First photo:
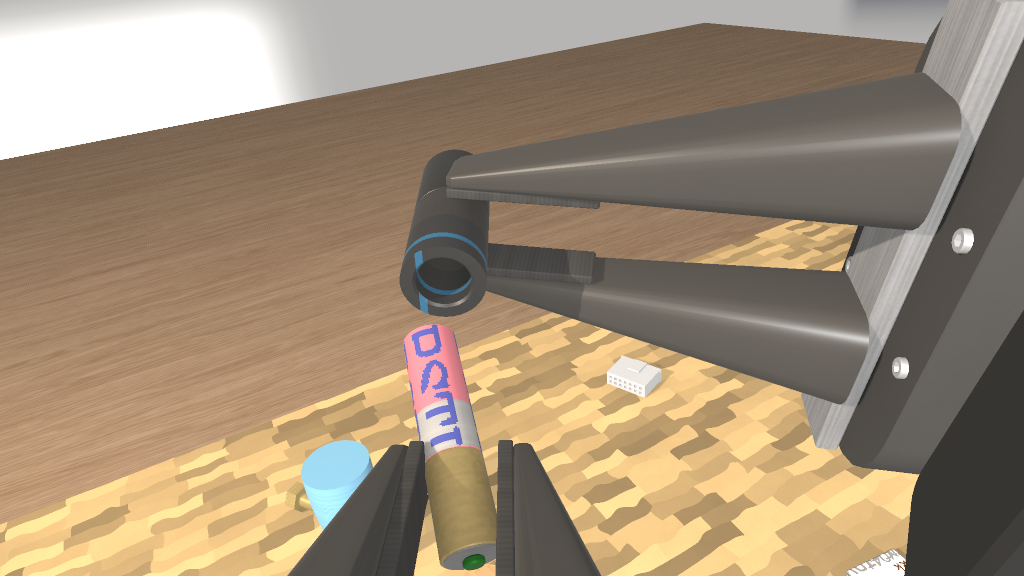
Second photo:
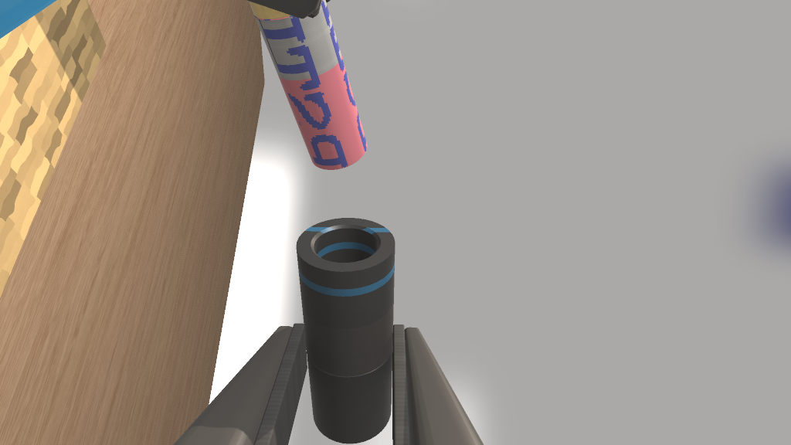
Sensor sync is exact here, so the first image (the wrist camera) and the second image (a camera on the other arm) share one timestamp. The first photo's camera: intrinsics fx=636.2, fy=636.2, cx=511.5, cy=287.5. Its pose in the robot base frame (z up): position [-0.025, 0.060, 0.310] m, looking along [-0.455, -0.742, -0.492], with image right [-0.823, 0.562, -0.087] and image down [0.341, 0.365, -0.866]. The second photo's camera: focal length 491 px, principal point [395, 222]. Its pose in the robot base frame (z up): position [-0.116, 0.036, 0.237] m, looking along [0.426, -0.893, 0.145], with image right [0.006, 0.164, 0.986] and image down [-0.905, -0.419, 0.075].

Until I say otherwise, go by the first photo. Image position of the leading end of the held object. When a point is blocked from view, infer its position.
[428, 339]
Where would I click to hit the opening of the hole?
[443, 283]
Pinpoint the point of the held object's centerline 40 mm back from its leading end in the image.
[468, 533]
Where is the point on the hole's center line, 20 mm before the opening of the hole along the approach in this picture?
[435, 341]
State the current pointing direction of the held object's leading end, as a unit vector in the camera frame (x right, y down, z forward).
[-0.24, -0.73, 0.63]
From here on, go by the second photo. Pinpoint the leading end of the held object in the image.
[339, 153]
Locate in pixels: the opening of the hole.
[346, 242]
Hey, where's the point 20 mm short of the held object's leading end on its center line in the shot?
[304, 50]
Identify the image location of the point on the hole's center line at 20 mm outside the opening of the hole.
[342, 148]
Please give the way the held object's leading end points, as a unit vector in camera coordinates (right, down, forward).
[0.19, 0.70, 0.69]
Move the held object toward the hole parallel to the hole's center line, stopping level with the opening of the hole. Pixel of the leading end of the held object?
[343, 238]
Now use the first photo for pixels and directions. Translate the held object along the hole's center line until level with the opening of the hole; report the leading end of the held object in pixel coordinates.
[436, 285]
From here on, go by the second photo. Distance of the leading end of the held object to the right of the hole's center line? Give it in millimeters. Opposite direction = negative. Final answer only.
-0.5
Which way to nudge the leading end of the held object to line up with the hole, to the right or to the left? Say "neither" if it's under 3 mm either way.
neither
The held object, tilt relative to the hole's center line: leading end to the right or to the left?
right
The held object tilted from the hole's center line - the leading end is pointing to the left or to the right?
right
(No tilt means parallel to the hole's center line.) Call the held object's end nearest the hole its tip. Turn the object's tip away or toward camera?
toward
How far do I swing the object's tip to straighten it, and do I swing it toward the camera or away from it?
12°, toward the camera
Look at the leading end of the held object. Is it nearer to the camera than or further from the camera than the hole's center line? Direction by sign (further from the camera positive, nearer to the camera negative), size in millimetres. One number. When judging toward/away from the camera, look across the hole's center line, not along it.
1.6
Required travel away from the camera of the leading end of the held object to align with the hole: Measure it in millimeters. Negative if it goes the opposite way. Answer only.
-1.6
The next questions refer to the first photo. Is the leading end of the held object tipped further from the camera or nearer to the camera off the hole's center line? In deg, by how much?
nearer, 10 deg
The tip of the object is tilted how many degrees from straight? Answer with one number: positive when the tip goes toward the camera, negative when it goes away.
+10°
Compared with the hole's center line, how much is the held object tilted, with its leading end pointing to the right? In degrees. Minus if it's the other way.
-15
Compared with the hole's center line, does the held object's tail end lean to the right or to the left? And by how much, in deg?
right, 15 deg
